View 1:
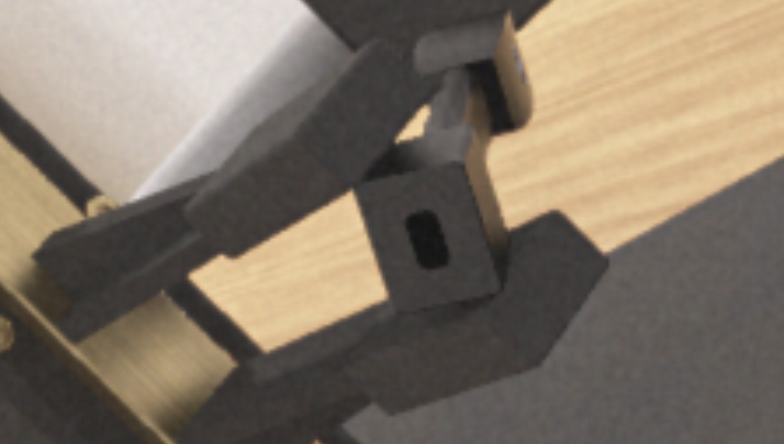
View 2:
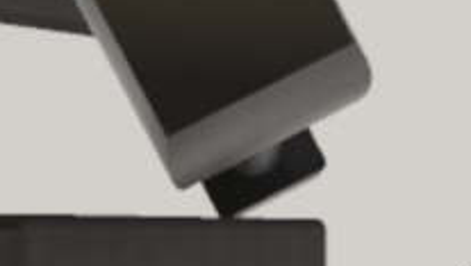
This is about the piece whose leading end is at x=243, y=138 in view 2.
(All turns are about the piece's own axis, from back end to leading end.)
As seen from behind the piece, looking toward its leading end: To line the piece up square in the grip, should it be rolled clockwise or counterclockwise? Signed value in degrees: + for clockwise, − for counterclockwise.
28

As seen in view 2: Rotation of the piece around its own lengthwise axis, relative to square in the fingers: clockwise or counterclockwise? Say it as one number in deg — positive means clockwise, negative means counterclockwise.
-28
